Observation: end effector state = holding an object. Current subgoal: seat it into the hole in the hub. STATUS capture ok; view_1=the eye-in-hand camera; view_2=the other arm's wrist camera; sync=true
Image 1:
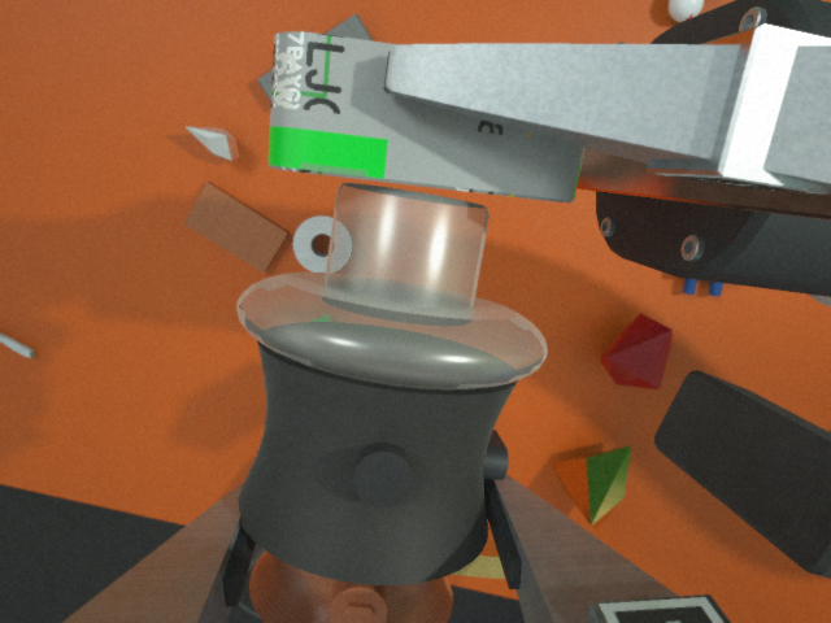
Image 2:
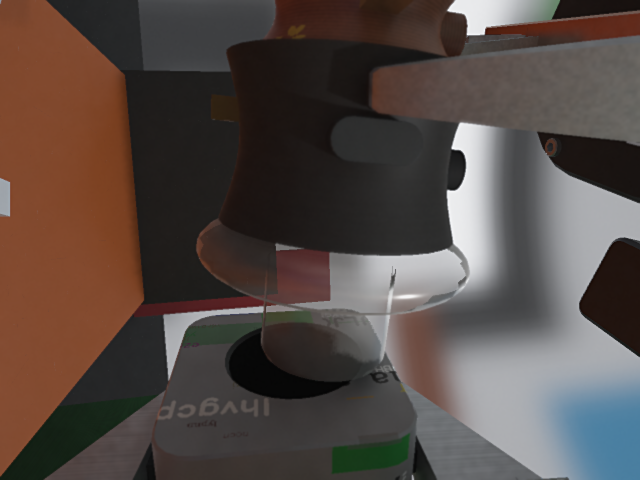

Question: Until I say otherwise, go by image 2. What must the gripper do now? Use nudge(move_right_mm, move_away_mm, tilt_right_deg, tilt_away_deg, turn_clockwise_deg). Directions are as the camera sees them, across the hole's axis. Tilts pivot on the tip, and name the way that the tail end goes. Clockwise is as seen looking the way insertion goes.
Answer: nudge(-6.5, 1.3, -5, -4, 0)
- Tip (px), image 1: (414, 196)
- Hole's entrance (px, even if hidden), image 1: (403, 181)
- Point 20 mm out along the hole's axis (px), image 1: (392, 280)
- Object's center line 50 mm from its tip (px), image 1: (374, 449)
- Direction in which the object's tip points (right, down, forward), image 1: [0.16, -0.98, -0.14]
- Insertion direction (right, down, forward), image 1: [0.11, -0.96, -0.24]
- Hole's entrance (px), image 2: (294, 354)
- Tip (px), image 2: (322, 349)
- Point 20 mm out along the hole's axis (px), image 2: (293, 276)
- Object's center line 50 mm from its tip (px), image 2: (345, 129)
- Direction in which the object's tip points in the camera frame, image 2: [-0.10, 0.97, 0.22]
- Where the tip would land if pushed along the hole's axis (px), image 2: (322, 357)
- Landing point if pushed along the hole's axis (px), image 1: (416, 183)
